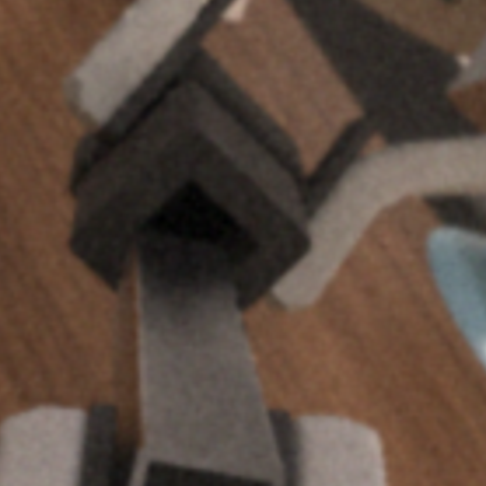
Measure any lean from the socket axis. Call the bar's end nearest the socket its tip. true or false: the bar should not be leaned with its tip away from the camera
true
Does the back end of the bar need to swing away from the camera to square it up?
Yes
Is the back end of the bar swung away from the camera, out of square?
No
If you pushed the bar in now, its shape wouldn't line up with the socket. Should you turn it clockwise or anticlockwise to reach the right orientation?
Turn it clockwise.
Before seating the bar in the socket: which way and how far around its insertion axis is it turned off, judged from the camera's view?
counterclockwise 33°
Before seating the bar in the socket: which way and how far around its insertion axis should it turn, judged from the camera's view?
clockwise 33°
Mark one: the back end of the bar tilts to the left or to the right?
right
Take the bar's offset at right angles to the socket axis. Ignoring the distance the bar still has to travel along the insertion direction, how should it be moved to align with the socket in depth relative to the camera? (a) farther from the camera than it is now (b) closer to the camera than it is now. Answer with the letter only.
b
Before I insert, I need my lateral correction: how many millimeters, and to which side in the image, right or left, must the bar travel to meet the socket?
2 mm, right
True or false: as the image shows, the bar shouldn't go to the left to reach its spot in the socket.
True
